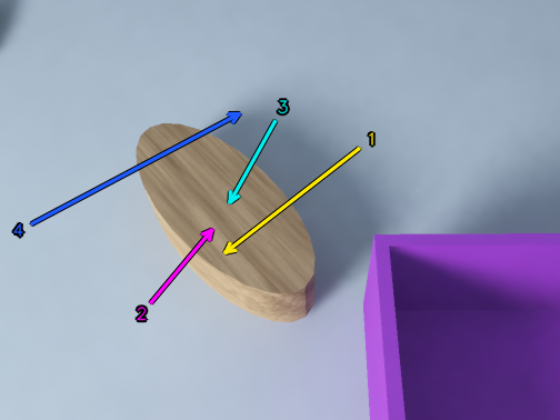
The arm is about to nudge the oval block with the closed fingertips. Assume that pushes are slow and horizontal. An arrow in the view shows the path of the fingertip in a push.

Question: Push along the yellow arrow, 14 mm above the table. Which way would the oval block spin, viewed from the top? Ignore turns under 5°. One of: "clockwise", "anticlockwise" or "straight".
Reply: clockwise
